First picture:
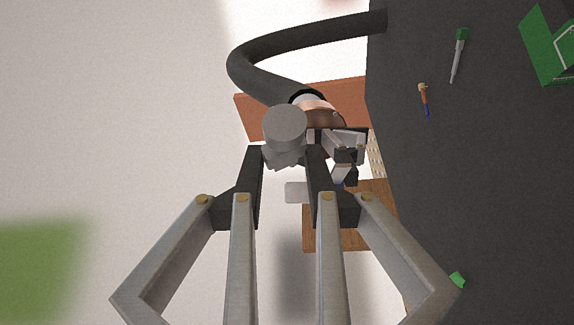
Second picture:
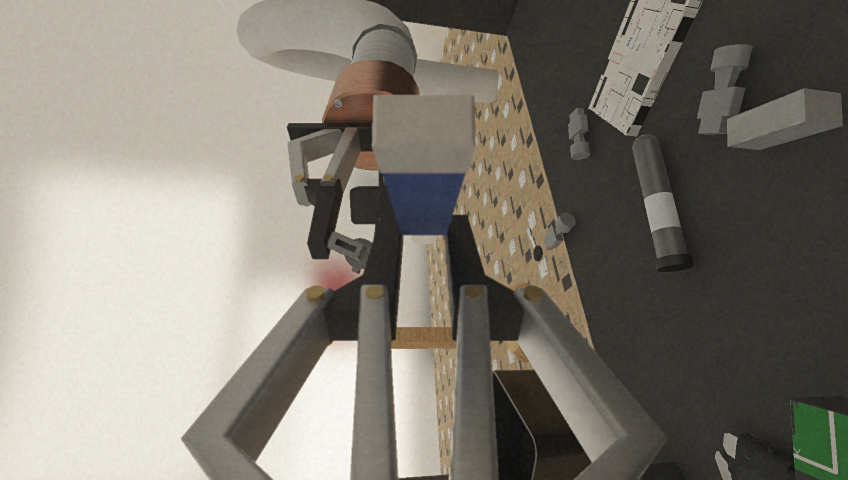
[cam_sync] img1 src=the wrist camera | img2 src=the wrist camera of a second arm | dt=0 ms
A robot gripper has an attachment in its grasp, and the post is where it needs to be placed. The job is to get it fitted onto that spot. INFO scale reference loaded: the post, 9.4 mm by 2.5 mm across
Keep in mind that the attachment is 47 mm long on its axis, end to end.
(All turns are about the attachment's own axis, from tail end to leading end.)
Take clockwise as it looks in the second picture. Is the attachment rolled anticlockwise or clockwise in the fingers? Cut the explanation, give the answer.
clockwise
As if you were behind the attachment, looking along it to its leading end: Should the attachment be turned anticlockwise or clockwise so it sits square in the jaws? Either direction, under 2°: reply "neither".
clockwise
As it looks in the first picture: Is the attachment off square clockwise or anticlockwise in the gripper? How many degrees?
anticlockwise, 24°
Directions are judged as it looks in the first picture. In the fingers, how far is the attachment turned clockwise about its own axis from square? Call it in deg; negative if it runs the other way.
-24
